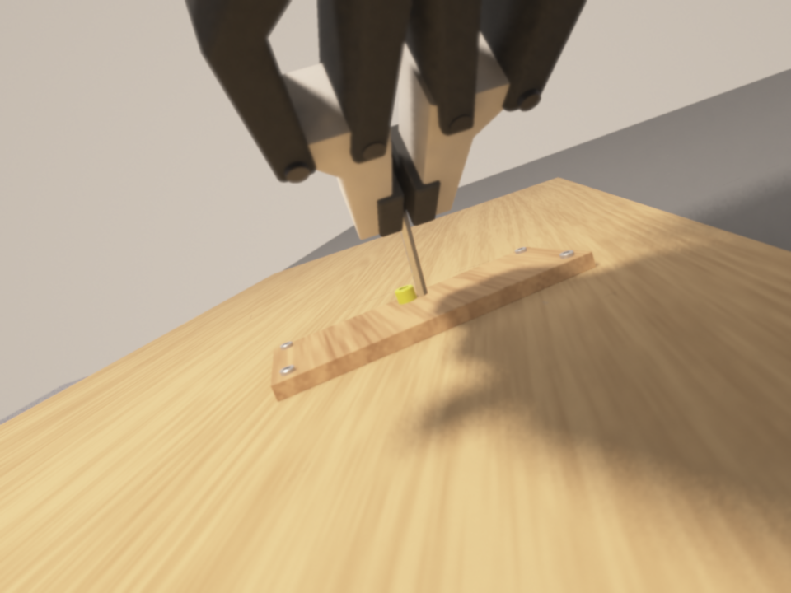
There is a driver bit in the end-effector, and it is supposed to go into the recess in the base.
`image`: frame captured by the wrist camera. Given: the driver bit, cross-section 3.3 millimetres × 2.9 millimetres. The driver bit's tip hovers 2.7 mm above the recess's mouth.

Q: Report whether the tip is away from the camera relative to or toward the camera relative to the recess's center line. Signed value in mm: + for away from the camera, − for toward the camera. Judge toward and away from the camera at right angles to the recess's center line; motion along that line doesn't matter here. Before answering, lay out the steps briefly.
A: Tip at (422, 294), recess at (403, 288)
Gap along the axis ≈ 2.7 mm
Pushed straight in, it lands at (425, 302)
Its miss has a component of 21.1 px toward the camera
Scale that way ≈ 0.64 px/mm
Offset = 21.1 / 0.64 = 33.0 mm
=> -33.0
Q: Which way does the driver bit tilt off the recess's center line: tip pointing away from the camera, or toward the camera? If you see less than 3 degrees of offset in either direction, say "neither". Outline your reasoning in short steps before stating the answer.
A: If it were straight, the driver bit would be seen about 77° from end-on
It's seen about 65° from end-on
Its rear end leans 77 - 65 = 12° toward the camera, so its tip points away from the camera
=> away
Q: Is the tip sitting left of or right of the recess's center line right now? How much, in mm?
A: 5.3 mm right
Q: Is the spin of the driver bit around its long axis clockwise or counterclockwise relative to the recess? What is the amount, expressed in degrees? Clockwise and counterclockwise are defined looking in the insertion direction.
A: Can't tell exactly from this view: probably between 18 degrees clockwise and 24 degrees counterclockwise. A closer look or another angle would help.
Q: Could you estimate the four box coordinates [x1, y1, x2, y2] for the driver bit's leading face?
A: [417, 291, 427, 296]
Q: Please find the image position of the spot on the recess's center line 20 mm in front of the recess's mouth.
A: (385, 236)
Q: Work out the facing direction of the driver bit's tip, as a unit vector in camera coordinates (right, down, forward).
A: [0.26, 0.88, 0.41]
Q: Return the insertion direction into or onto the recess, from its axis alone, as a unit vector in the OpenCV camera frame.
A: [0.34, 0.92, 0.20]
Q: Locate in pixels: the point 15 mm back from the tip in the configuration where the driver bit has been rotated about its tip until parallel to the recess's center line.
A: (406, 247)
